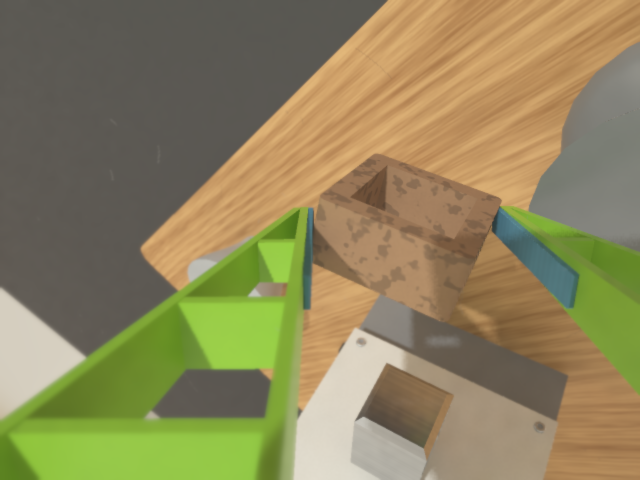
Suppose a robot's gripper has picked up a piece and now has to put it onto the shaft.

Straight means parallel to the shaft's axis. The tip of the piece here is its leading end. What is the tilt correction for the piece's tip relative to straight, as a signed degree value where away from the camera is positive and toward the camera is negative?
+16°
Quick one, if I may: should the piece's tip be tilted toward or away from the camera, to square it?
Away
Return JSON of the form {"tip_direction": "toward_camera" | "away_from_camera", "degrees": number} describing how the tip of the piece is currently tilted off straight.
{"tip_direction": "toward_camera", "degrees": 16}
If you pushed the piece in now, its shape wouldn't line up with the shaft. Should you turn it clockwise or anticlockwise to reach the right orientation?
Turn it clockwise.
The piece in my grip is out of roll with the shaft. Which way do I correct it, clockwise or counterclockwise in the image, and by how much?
Clockwise, by 2°.
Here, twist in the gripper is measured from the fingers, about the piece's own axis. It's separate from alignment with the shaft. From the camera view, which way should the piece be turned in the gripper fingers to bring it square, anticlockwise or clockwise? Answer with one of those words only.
anticlockwise
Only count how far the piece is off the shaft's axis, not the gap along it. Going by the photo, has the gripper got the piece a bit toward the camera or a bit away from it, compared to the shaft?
A bit away from the camera, 11 mm.
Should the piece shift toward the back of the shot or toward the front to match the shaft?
Toward the front
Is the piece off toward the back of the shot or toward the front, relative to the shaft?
Toward the back
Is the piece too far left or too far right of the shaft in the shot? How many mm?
Left, 10 mm
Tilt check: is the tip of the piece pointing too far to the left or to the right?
left
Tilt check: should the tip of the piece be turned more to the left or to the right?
right
